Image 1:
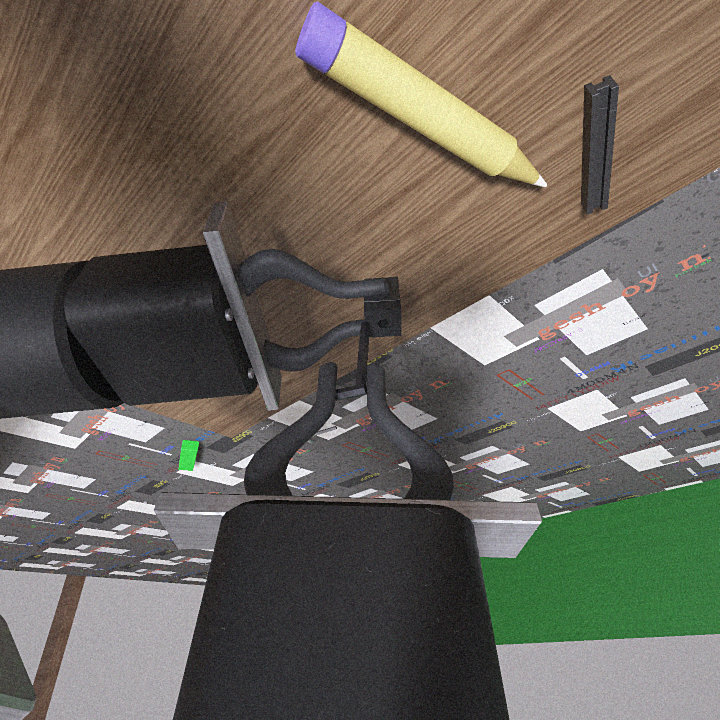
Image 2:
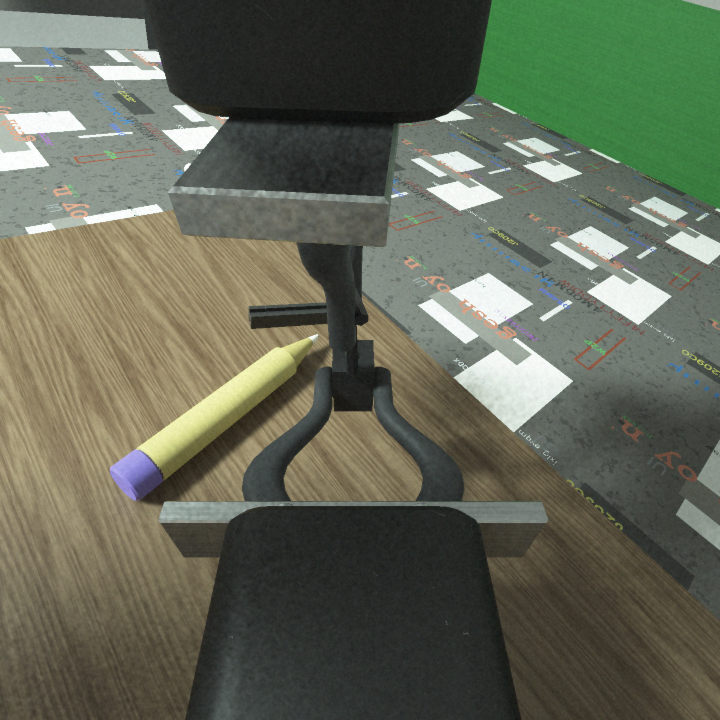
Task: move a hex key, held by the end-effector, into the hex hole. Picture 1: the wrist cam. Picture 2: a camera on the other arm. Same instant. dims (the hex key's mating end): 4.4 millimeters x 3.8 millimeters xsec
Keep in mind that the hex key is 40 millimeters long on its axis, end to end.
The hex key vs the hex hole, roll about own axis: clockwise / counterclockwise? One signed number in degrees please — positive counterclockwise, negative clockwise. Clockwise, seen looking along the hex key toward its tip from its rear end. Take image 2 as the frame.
16
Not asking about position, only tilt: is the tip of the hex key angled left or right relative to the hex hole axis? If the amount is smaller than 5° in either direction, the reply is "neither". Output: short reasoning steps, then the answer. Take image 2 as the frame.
Tip at [352, 371]
10 mm back along its center line: [351, 352]
If it were straight, that would be at [352, 351]
The difference has a component of 1.0 px left
At about 3.03 px/mm, that's 1.0 / 3.03 = 0.3 mm
Its rear end leans asin(0.3 / 10) = 2° that way, so its tip points right
Answer: neither
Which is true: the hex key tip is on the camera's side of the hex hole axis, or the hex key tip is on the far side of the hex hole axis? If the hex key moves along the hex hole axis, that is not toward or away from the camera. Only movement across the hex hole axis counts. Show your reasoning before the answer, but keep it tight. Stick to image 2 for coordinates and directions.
Image 2: tip at [352, 371], hex hole at [353, 355]
Image 1: tip at [365, 324], hex hole at [383, 323]
Let g be the gap along the axis, d the offset away from image 2's camera, and s the offset to the right in image 2
s ≈ -0.3 mm
In image 2 it looks -5.5 mm out along the axis: 0.68 g + 0.74 d = -5.5
In image 1 it looks -7.7 mm across the axis (right is positive): 1.0 d + 0.01 s = -7.7
Solving: g = 0.3 mm, d = -7.7 mm
Answer: camera's side
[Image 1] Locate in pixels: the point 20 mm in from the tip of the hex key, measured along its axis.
[362, 356]
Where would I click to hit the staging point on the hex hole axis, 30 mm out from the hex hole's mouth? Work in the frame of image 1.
[385, 374]
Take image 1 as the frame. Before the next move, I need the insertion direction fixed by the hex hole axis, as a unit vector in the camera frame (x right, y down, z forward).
[0.02, -0.71, 0.70]
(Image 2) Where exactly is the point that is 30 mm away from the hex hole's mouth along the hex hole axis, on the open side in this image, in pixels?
[353, 289]
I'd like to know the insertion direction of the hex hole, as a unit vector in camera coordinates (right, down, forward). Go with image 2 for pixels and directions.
[0.00, 0.67, 0.74]
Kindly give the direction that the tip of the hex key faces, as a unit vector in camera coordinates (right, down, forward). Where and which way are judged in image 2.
[0.03, 0.63, 0.78]
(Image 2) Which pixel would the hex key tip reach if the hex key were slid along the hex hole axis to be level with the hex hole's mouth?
[352, 371]
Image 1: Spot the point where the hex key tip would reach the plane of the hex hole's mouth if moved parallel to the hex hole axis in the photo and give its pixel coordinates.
[365, 324]
